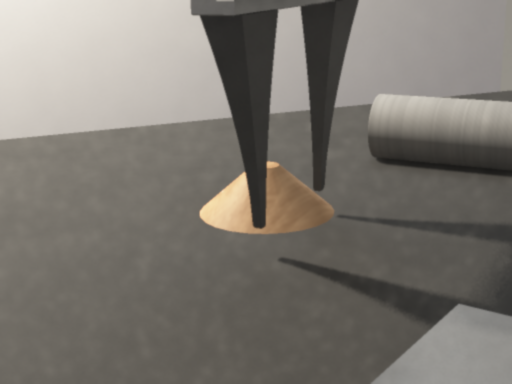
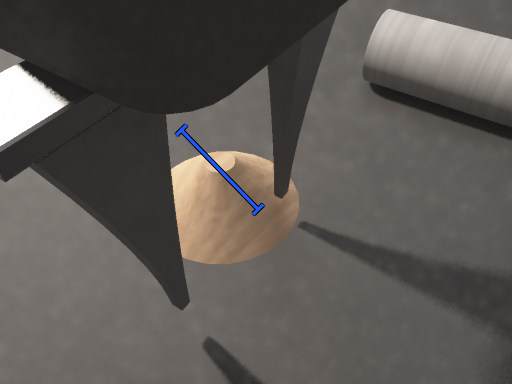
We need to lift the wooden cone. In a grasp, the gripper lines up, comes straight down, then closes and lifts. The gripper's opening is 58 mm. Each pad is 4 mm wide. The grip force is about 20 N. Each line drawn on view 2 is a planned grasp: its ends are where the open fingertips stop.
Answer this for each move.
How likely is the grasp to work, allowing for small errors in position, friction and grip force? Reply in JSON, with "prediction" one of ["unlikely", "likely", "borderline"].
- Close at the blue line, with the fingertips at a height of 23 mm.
{"prediction": "unlikely"}
